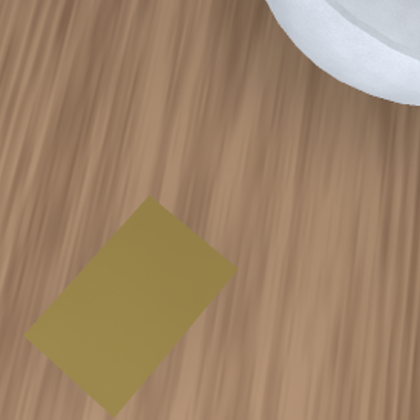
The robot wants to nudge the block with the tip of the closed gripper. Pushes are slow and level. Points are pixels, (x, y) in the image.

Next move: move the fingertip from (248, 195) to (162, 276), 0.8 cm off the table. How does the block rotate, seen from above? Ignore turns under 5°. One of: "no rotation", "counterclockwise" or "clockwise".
no rotation
